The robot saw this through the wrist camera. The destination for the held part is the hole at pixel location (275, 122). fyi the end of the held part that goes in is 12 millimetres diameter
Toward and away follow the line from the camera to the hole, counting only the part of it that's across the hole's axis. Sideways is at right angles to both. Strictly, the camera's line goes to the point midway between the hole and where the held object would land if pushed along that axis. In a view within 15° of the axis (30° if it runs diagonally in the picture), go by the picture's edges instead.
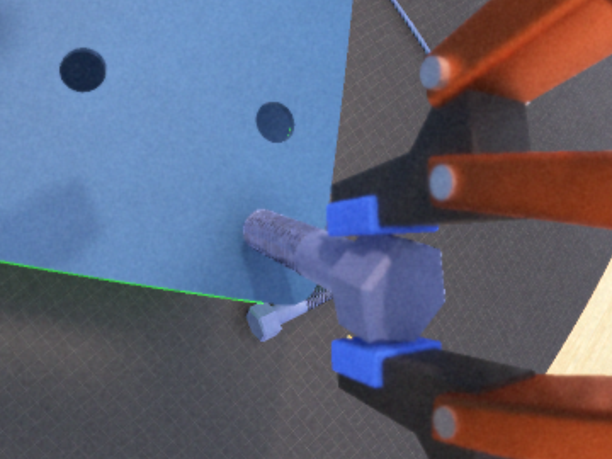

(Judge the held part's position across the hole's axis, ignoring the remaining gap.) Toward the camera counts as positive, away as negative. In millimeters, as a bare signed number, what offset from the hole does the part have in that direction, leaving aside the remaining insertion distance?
18
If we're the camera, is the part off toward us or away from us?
toward us
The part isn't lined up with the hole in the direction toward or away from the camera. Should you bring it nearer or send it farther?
Farther
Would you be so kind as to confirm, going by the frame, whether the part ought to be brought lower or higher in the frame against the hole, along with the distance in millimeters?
Higher, 29 mm
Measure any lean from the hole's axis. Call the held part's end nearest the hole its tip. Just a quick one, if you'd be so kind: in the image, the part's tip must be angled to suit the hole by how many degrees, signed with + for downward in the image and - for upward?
+13°
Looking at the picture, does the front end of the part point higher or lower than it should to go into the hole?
higher
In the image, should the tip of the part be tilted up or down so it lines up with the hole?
down
